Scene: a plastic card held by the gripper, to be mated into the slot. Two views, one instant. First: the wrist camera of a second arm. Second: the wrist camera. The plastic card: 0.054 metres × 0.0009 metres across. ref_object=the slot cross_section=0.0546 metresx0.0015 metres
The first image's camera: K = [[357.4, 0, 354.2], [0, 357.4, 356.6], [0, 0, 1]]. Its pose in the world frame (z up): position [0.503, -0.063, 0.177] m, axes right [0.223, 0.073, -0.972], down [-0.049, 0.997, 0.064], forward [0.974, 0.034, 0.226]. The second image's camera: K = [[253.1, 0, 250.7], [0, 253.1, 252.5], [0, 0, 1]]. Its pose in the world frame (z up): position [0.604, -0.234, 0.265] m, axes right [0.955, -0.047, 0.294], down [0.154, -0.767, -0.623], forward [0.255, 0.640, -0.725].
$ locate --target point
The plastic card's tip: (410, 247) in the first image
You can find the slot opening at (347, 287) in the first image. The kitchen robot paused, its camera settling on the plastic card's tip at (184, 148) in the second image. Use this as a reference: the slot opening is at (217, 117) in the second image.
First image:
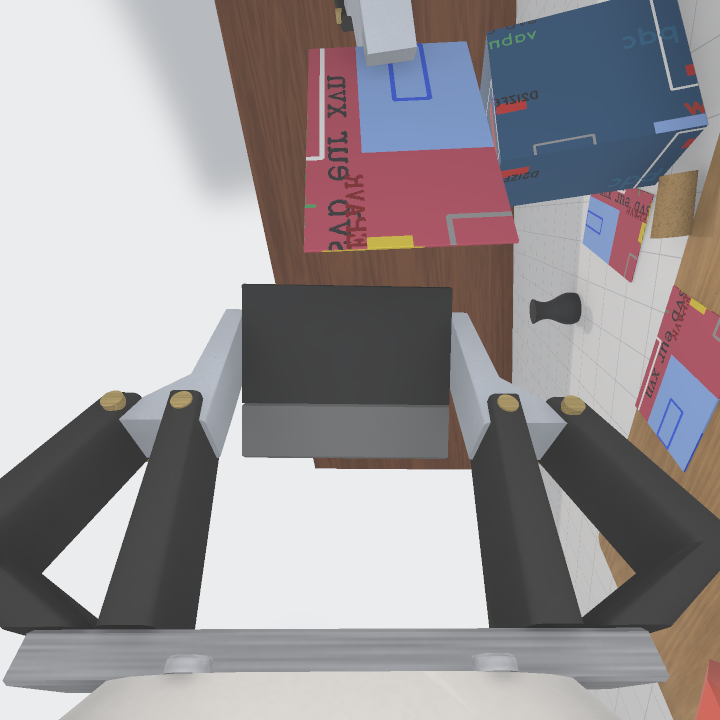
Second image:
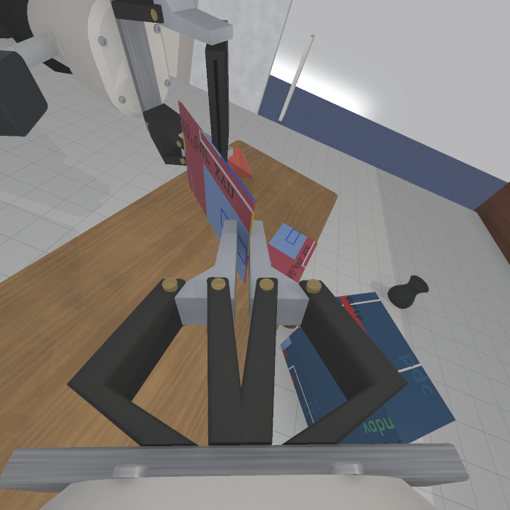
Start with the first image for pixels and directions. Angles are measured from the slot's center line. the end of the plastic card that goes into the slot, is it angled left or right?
right
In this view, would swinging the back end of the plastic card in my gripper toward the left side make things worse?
Yes
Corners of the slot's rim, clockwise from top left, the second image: (213, 63), (216, 63), (221, 158), (218, 157)
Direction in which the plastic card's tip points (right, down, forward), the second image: [-0.45, -0.72, 0.52]
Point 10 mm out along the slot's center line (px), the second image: (216, 126)
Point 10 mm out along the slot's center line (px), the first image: (348, 254)
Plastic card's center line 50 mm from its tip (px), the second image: (216, 199)
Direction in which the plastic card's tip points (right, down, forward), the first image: [0.03, 0.92, -0.38]
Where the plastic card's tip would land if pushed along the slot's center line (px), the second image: (186, 141)
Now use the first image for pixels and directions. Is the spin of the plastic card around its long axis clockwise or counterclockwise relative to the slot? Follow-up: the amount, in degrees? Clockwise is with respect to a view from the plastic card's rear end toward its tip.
Clockwise, 2°
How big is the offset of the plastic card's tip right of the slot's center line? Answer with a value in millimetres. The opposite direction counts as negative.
17
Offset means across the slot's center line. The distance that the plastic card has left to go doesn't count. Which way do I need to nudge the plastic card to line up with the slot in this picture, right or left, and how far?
Left, 17 mm
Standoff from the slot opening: 7 mm
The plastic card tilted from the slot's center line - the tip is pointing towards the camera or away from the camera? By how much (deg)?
Towards, 26°
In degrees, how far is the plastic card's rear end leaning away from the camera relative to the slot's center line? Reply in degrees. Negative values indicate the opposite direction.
26
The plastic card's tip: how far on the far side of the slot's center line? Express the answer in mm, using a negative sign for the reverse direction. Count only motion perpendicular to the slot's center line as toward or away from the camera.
-19
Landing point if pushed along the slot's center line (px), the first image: (410, 277)
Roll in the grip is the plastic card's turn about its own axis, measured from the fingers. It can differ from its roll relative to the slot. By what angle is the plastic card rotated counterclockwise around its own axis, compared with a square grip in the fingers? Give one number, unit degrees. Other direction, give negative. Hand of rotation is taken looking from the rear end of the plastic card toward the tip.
-3
